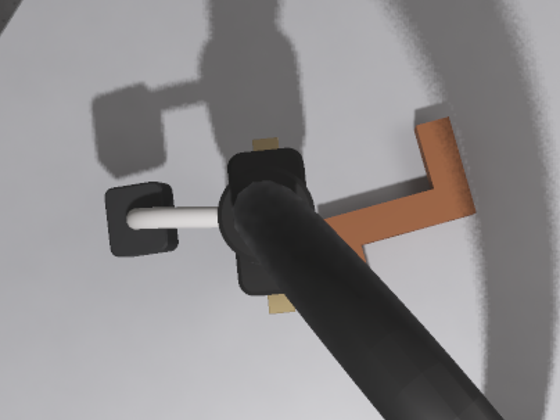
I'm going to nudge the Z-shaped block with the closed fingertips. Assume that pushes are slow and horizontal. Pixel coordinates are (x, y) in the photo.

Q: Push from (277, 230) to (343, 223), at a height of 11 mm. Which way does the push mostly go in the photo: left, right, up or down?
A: right

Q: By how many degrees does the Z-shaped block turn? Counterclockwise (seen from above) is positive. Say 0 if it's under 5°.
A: 0
